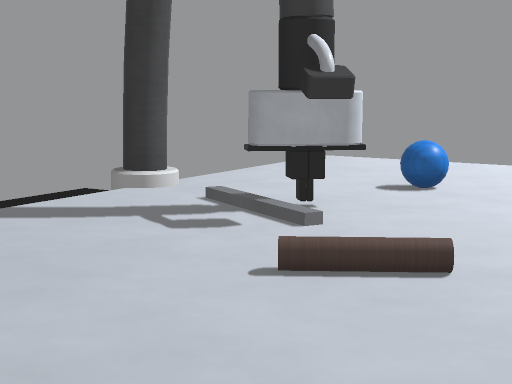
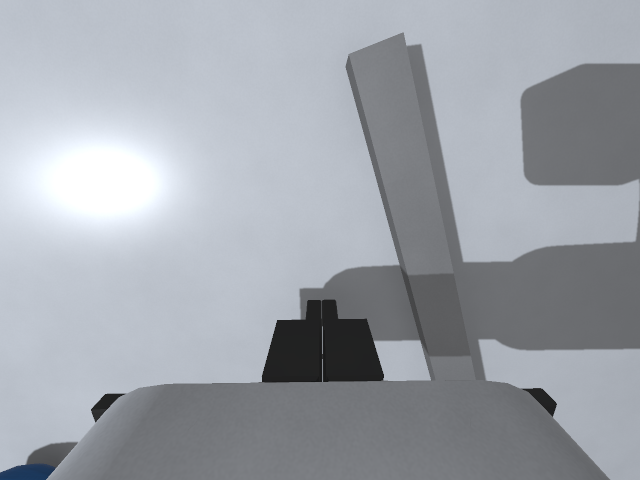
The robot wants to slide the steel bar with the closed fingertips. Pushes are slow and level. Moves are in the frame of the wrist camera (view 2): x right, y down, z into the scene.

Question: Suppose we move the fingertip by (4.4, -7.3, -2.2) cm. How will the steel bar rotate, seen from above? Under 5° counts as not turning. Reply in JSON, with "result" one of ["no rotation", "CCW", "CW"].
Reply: {"result": "CW"}
